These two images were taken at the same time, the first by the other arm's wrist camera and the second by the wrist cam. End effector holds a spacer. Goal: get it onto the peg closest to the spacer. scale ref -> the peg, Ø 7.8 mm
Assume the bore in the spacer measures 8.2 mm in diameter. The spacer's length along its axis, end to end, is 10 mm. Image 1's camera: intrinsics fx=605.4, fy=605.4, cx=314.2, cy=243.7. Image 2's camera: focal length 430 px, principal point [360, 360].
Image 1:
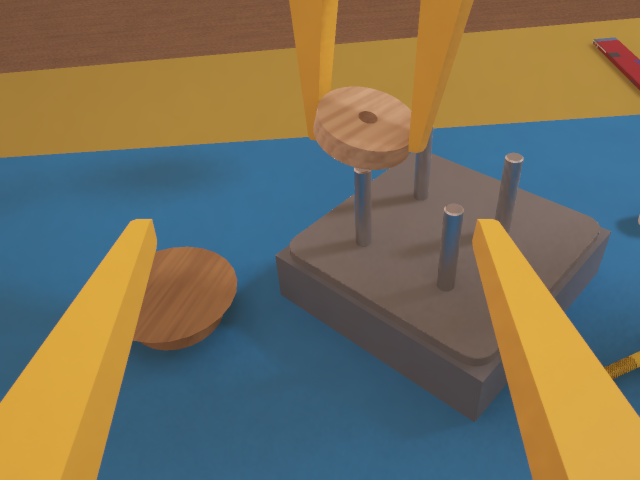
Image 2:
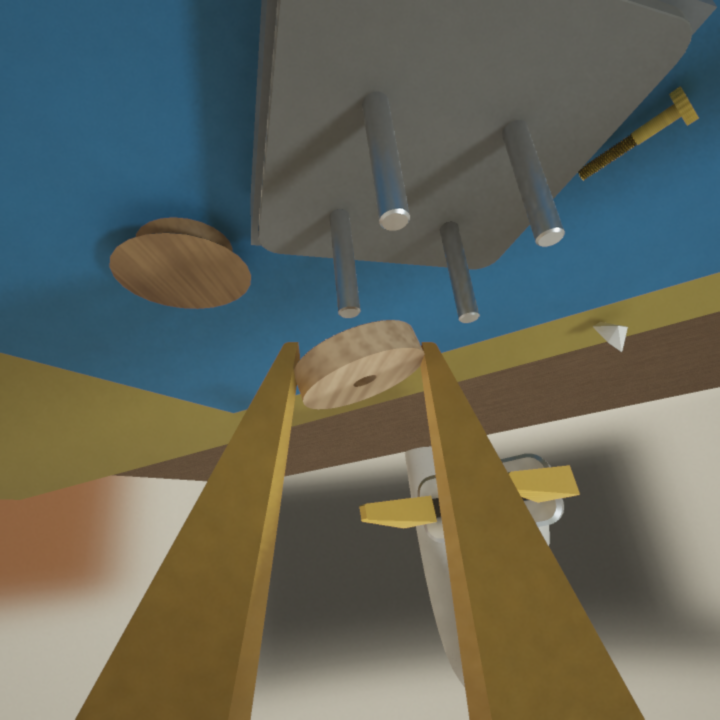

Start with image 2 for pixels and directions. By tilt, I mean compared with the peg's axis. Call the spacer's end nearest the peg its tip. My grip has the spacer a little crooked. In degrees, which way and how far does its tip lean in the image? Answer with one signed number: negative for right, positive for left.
15°

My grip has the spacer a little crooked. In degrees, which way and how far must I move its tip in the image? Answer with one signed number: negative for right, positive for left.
-15°

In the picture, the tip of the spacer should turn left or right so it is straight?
right
